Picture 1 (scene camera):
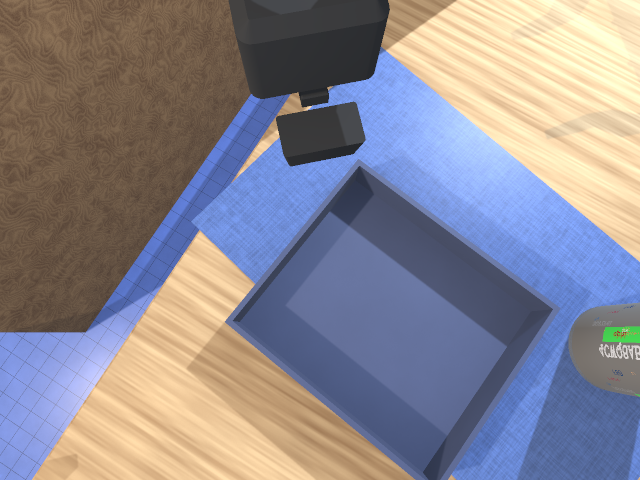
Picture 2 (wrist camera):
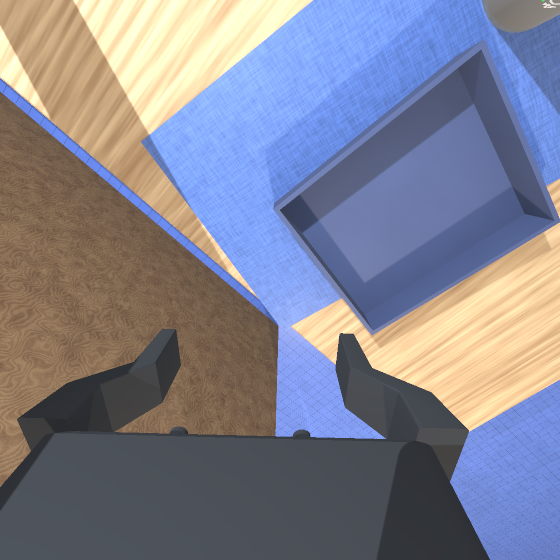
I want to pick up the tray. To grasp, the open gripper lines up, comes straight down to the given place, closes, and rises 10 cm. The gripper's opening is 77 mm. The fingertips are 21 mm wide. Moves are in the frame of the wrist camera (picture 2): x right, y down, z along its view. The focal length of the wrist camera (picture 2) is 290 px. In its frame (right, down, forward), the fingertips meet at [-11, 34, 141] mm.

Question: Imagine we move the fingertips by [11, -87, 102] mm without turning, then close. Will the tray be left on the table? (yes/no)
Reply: yes

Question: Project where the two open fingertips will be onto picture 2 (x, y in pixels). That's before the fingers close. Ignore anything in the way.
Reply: [234, 215] and [326, 217]
